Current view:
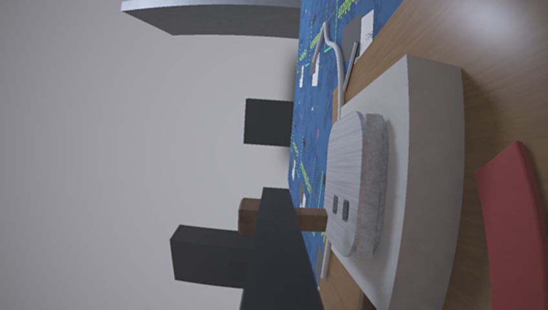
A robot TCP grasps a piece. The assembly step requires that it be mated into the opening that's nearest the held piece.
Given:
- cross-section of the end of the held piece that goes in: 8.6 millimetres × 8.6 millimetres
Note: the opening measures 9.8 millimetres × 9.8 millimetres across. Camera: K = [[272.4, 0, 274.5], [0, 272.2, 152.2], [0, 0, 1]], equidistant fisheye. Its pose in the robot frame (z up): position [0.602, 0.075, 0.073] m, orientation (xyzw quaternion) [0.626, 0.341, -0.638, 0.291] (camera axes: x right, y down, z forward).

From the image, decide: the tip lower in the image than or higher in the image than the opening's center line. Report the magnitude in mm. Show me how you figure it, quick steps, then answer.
Tip at (325, 220), opening at (345, 210)
Gap along the axis ≈ 8.7 mm
Pushed straight in, it lands at (343, 220)
Its miss has a component of 9.9 px down in the image
Scale that way ≈ 2.2 px/mm
Offset = 9.9 / 2.2 = 4.5 mm
Final answer: 4.5 mm lower
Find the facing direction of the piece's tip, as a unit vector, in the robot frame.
[0.00, 0.00, -1.00]
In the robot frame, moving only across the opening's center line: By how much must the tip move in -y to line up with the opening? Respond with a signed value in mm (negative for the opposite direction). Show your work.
Move down in the image ≈ -4.5 mm, along [0.91, -0.41, 0.00]
Move away from the camera ≈ -2.0 mm, along [-0.41, -0.91, 0.00]
y: -4.5 × -0.41 + -2.0 × -0.91 = 3.7 mm
Final answer: -3.7
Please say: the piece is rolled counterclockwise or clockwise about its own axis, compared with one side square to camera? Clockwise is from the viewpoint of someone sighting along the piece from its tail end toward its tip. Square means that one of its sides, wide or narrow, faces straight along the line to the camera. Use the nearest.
clockwise
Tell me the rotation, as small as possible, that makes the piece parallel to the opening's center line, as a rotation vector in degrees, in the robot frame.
[0, 0, 0]
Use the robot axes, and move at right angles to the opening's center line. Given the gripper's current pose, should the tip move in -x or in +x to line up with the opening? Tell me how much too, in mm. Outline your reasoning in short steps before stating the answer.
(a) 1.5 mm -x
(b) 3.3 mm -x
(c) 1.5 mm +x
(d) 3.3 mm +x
Move down in the image ≈ -4.5 mm, along [0.91, -0.41, 0.00]
Move away from the camera ≈ -2.0 mm, along [-0.41, -0.91, 0.00]
x: -4.5 × 0.91 + -2.0 × -0.41 = -3.3 mm
Final answer: b
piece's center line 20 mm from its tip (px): (281, 218)
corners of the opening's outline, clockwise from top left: (343, 198), (349, 201), (347, 223), (341, 219)
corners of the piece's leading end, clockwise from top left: (325, 207), (328, 216), (325, 233), (322, 223)
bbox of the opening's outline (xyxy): [341, 198, 349, 223]
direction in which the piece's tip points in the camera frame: [1.00, 0.07, 0.02]
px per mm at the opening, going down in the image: 2.2
